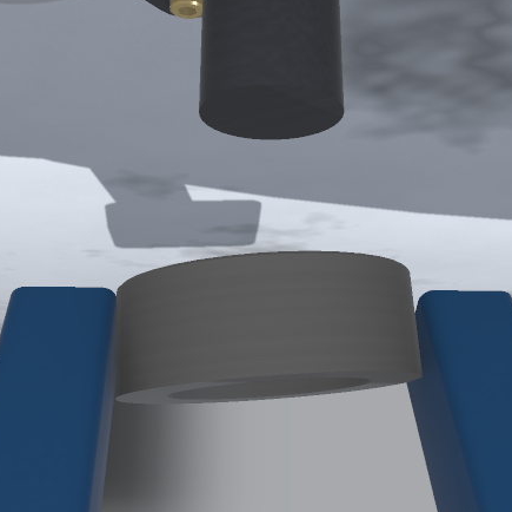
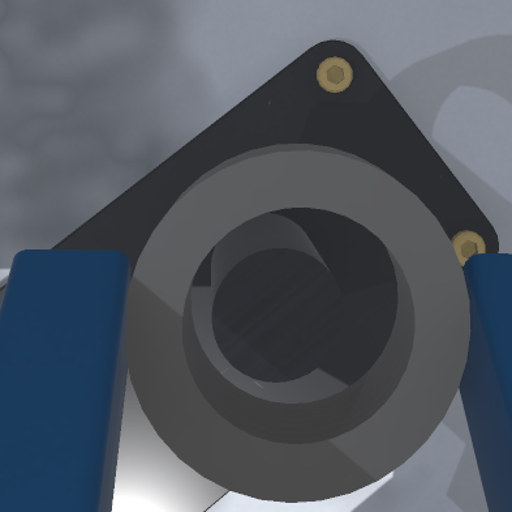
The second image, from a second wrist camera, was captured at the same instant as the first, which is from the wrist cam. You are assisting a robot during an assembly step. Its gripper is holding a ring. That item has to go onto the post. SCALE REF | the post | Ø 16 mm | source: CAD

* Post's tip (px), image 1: (271, 114)
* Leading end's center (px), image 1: (264, 284)
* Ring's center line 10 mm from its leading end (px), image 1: (270, 381)
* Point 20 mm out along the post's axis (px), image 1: (272, 297)
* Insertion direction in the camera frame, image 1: [-0.02, -0.92, 0.40]
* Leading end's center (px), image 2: (295, 298)
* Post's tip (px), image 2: (278, 315)
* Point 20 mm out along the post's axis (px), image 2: (293, 364)
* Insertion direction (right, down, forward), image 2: [-0.13, 0.04, 0.99]
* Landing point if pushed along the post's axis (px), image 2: (282, 264)
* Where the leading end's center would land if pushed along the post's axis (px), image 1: (264, 133)
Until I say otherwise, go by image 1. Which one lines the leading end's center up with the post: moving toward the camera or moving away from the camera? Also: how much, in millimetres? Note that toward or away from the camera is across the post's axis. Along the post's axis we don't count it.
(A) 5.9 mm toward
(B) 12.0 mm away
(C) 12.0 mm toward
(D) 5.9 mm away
A
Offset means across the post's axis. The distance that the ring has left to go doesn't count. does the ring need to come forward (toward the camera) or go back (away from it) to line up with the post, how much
forward, 5.9 mm
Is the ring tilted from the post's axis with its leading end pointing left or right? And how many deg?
3° left
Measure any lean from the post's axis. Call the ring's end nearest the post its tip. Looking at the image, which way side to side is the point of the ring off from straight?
Left
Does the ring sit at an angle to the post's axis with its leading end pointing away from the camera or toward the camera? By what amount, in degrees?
0°
